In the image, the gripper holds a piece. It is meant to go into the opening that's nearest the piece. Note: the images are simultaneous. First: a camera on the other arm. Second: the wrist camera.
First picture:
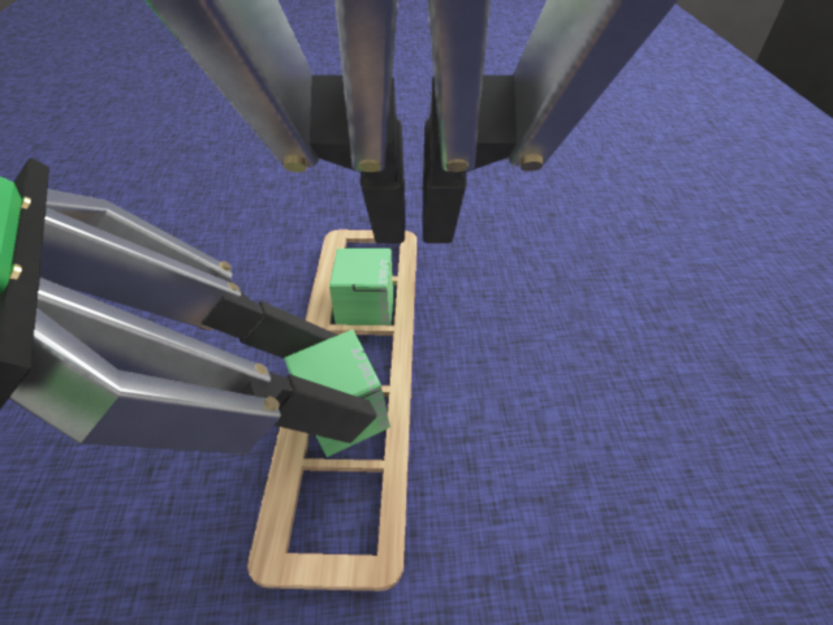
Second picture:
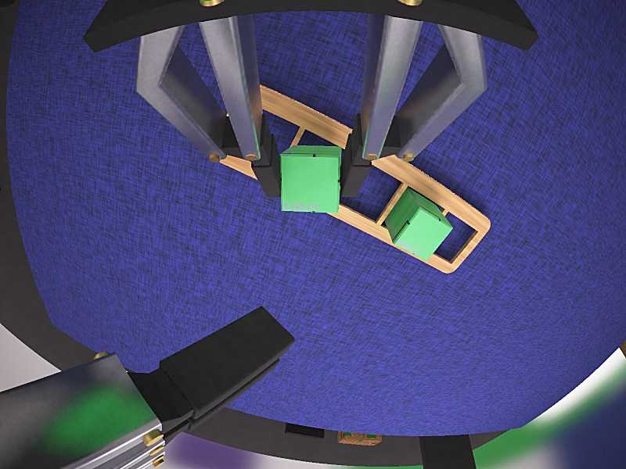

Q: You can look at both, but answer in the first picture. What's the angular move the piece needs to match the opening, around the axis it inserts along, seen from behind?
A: 27 degrees clockwise
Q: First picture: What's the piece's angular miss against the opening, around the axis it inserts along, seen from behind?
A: 27 degrees counterclockwise
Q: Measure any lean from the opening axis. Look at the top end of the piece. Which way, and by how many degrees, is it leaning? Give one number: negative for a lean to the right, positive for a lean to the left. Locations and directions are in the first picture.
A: +4°
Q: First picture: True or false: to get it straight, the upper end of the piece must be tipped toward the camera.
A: False
